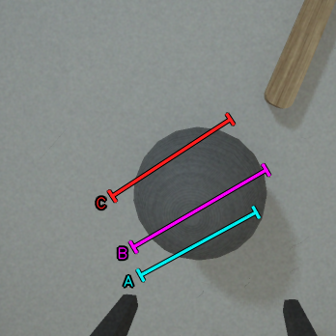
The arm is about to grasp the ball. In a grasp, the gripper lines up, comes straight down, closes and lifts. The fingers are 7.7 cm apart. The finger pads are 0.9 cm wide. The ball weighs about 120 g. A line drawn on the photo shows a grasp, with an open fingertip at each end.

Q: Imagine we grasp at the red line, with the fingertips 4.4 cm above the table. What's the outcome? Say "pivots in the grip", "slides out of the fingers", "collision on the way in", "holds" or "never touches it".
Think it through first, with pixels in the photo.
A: Open fingertips: [112, 196] and [230, 119]
Way in: clear.
The fingers overlap it by 2.1 cm from their tips.
They meet a corner or a slope.
That's too steep for friction to hold.
Answer: slides out of the fingers
